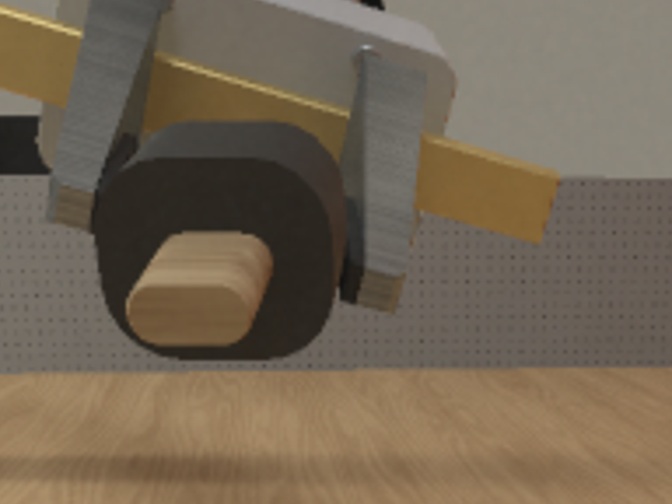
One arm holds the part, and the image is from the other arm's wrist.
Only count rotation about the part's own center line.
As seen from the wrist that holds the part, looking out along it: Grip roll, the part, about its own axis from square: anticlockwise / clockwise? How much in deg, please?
Clockwise, 17 deg
